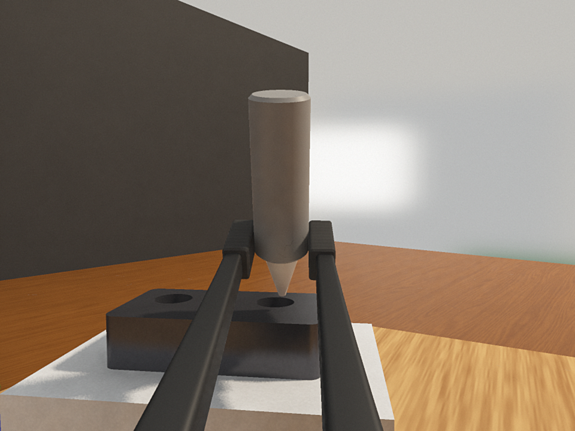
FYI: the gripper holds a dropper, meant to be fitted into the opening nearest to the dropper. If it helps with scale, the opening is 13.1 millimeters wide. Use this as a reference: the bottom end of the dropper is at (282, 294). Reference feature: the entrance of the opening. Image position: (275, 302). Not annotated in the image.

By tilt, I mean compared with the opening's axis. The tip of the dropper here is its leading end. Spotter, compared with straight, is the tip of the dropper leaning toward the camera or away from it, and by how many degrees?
Away from the camera, 20°

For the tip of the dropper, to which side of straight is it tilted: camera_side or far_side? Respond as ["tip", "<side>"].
["tip", "far_side"]

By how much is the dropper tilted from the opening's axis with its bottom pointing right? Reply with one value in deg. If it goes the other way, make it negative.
1

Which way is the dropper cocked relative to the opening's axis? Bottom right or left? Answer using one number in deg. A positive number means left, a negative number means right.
-1

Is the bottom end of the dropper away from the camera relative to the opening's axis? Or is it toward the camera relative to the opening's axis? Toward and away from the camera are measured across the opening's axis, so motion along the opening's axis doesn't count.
toward

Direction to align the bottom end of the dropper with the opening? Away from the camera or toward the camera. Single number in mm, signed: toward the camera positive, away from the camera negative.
-10

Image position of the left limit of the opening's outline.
(255, 302)

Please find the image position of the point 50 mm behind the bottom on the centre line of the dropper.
(280, 137)

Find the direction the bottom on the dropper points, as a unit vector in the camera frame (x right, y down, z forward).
[0.00, 0.91, 0.41]

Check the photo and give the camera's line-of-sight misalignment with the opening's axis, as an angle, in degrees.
75°

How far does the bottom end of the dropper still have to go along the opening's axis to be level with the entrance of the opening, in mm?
5 mm

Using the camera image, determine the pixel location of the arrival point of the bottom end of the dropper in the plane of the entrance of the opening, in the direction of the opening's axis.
(282, 310)
